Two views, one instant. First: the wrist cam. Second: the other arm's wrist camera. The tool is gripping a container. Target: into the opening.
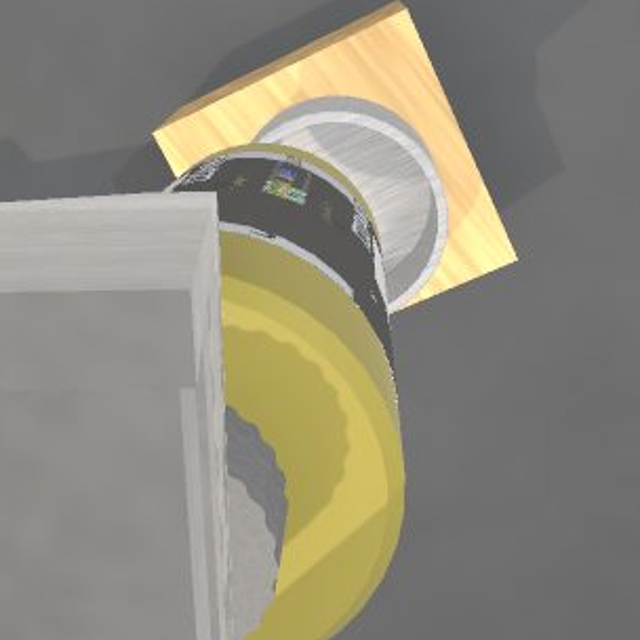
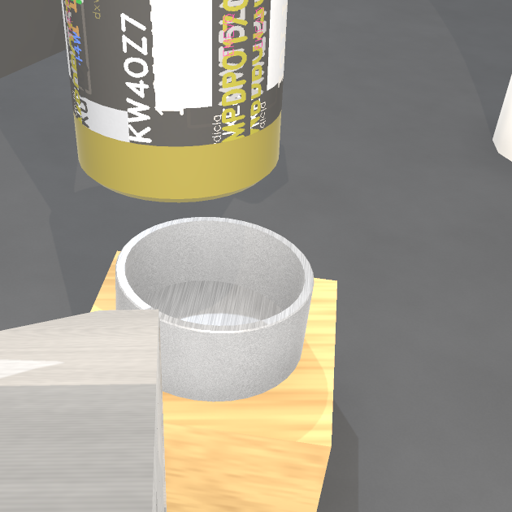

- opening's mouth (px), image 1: [335, 223]
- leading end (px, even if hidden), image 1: [264, 257]
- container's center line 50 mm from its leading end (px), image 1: [234, 335]
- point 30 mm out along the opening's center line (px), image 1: [332, 260]
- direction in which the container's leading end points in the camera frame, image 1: [0.07, -0.23, 0.97]
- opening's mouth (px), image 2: [215, 268]
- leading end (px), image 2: [179, 158]
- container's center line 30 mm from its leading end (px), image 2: [176, 43]
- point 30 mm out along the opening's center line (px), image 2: [222, 181]
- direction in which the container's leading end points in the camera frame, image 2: [-0.01, 0.81, 0.59]
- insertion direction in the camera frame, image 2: [-0.08, 0.78, 0.62]
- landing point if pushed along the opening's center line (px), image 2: [174, 285]
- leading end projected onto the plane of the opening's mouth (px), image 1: [279, 206]
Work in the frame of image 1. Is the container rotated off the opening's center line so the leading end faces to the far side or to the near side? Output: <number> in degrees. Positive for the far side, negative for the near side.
4
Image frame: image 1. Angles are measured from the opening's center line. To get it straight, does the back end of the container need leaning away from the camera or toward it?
Away from the camera
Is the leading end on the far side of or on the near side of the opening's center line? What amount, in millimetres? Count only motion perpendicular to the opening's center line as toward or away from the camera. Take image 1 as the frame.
near side, 2 mm
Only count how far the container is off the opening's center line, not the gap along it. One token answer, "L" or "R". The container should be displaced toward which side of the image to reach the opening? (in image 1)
R
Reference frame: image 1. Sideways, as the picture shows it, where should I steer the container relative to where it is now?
Further right
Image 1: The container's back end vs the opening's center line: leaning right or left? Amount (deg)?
left, 1°
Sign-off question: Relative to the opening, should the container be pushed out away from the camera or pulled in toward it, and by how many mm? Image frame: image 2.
Out away from the camera, 10 mm
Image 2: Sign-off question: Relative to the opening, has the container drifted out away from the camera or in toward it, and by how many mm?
In toward the camera, 10 mm
